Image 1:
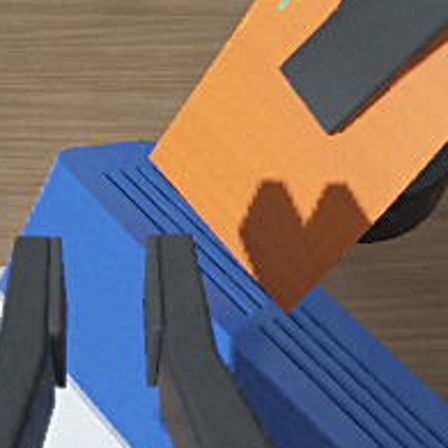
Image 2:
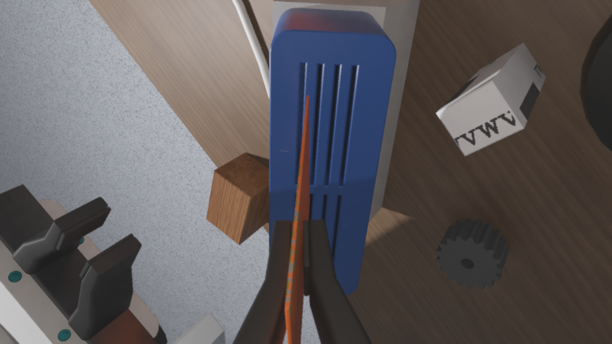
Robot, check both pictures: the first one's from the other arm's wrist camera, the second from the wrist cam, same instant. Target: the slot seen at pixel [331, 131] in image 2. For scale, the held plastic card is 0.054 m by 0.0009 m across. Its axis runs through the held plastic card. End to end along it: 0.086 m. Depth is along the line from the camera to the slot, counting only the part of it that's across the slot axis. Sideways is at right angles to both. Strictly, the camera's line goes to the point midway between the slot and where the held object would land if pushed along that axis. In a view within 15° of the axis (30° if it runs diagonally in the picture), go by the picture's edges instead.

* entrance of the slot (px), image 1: (204, 231)
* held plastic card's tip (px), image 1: (215, 233)
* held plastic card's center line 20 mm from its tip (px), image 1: (260, 178)
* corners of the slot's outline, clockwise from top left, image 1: (139, 170), (142, 170), (275, 297), (272, 298)
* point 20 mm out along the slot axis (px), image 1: (239, 172)
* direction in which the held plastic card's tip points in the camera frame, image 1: [-0.46, 0.71, 0.53]
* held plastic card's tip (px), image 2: (308, 154)
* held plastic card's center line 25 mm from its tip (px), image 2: (305, 196)
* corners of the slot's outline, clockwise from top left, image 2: (335, 68), (339, 68), (328, 184), (325, 184)
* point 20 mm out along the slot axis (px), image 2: (334, 154)
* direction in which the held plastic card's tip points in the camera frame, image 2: [0.05, -0.63, 0.77]
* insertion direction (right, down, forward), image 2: [0.00, -0.52, 0.85]
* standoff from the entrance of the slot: 7.6 mm
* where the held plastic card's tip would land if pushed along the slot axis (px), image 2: (308, 146)
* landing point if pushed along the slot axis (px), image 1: (202, 255)
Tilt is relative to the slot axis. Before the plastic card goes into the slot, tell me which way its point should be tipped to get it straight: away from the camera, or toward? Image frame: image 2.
Away
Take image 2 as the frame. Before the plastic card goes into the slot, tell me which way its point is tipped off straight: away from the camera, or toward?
Toward
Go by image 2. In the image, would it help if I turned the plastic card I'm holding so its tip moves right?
No
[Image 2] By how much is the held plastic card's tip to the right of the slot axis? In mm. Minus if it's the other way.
-10.0
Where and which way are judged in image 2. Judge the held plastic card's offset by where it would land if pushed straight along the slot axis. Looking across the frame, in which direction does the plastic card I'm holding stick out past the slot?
To the left.
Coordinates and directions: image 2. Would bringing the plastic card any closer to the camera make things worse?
No
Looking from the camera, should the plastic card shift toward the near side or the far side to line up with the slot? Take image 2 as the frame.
Near side
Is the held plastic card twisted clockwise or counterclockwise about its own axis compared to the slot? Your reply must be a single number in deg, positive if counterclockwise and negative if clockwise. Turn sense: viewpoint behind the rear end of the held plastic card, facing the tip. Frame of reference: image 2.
+3.2
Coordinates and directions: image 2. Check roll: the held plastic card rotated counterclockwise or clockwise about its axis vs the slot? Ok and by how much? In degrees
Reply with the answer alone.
3.2° counterclockwise
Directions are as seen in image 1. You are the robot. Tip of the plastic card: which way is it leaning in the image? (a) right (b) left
b
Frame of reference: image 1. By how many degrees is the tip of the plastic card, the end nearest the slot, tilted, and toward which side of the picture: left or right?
6.4° to the left
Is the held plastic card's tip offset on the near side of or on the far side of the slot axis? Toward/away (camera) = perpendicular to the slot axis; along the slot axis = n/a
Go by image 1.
near side
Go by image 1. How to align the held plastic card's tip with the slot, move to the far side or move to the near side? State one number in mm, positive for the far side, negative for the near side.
+11.5
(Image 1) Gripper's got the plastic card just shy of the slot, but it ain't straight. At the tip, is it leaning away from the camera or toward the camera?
Away
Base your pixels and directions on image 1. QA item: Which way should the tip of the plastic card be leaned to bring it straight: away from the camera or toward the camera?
The tip should be leaned 5.6° toward the camera.
